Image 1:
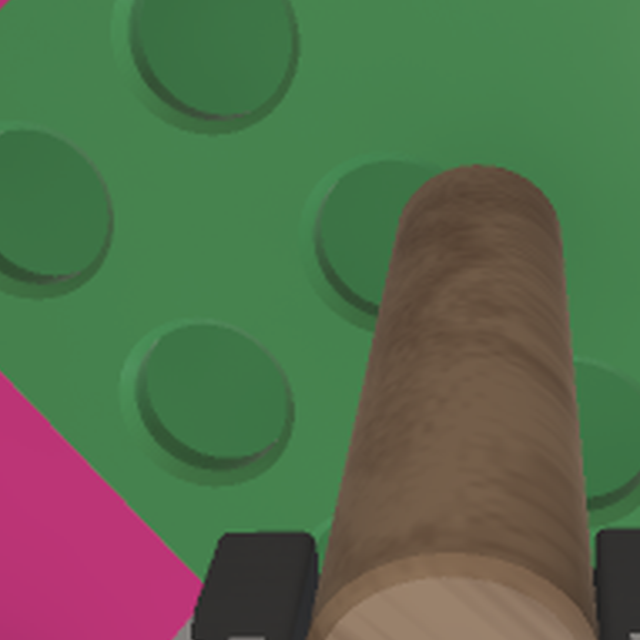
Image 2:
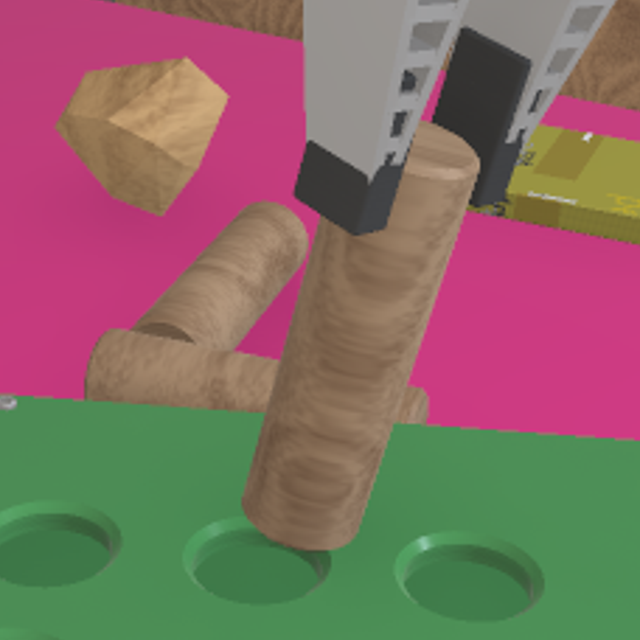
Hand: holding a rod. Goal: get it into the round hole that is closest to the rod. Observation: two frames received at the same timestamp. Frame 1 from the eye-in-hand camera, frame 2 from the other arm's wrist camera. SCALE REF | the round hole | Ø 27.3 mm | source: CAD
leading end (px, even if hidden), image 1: (479, 237)
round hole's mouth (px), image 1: (391, 245)
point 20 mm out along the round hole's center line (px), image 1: (360, 287)
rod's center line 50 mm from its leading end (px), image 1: (467, 423)
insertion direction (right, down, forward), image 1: [0.12, -0.21, 0.97]
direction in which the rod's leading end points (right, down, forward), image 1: [-0.01, -0.35, 0.94]
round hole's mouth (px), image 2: (257, 558)
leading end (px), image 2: (298, 517)
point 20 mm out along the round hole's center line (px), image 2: (260, 479)
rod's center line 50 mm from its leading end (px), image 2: (359, 318)
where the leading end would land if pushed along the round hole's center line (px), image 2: (298, 526)
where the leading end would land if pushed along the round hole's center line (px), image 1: (481, 233)
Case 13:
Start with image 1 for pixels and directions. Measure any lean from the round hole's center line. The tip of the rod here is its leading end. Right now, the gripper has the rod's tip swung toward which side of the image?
Left
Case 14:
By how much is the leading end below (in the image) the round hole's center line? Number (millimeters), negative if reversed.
-2.6
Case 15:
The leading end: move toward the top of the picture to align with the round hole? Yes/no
no
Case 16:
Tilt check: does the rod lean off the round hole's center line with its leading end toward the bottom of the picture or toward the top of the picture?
up
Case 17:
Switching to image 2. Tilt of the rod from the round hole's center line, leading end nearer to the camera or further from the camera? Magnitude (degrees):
further, 1°
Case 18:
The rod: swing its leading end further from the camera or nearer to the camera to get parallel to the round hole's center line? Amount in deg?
nearer, 1°
